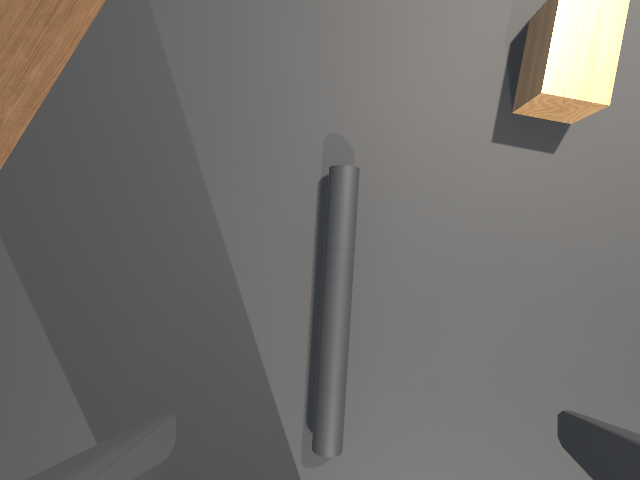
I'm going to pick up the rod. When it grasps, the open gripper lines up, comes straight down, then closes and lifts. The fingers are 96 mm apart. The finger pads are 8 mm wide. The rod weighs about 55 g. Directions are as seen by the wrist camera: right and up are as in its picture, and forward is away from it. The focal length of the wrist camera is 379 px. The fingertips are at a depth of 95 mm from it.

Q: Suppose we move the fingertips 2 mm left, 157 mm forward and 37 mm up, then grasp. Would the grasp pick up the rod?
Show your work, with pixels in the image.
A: Open fingertips: (262, 255) and (406, 253)
Their height above the table: 11 mm
Way in: clear.
The fingers overlap it by 10 mm from their tips.
Width at the pads: 20 mm
Once gripped, the pads press on it about 5° from head-on.
Weight: about 55 g
Center of mass: (335, 308), 36 mm horizontally from the middle of where it's gripped
The pads can hold that.
Answer: Yes.

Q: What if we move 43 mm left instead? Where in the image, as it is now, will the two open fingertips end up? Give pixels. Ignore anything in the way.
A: (5, 427) and (385, 426)

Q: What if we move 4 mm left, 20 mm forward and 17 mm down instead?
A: (186, 450) and (502, 449)

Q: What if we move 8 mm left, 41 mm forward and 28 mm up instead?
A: (198, 294) and (465, 291)

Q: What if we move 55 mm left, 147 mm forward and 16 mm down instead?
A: (177, 339) and (327, 338)
